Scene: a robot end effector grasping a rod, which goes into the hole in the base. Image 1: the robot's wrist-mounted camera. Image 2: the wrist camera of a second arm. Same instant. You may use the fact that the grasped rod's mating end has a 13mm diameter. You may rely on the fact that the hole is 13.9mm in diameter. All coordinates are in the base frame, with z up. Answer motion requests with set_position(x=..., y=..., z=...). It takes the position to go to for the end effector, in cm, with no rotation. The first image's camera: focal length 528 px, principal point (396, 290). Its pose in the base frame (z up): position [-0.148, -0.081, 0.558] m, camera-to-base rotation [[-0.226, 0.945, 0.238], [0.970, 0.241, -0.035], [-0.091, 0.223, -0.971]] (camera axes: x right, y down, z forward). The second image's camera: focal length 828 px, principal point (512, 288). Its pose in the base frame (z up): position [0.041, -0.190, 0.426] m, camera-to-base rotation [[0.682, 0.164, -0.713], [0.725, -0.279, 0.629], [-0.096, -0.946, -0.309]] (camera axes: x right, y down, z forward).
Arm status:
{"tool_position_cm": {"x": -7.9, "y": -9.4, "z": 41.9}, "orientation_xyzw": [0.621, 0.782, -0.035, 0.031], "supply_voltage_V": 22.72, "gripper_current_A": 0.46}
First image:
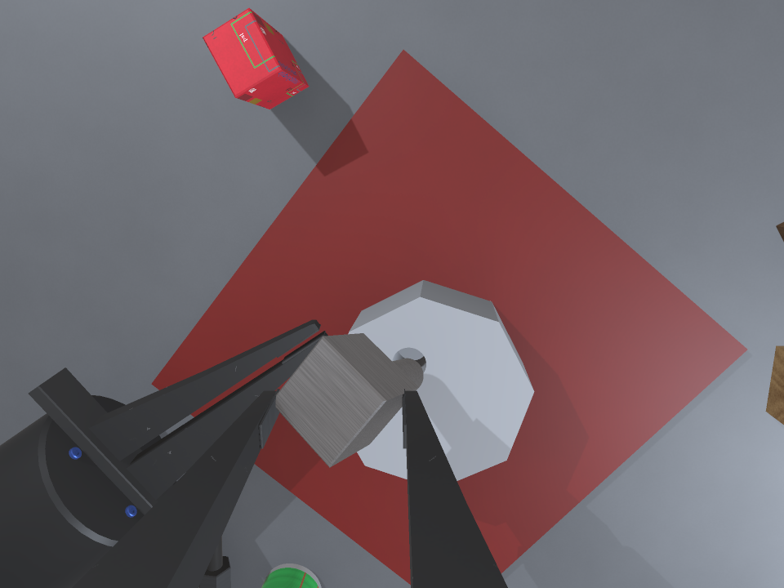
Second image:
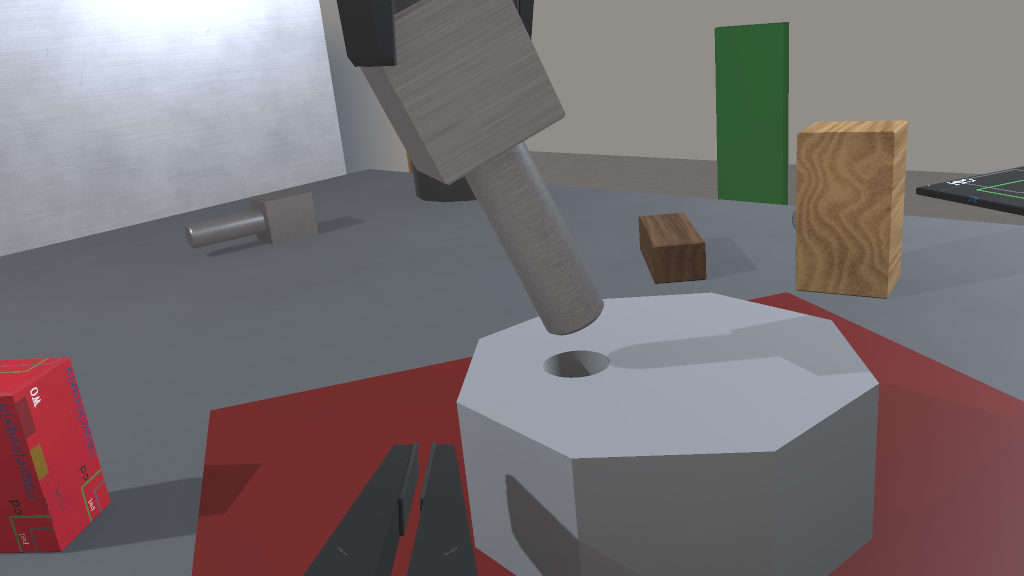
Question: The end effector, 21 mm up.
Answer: set_position(x=-7.9, y=-9.4, z=44.0)

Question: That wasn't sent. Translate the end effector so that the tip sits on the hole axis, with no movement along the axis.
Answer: set_position(x=-8.0, y=-9.4, z=41.9)
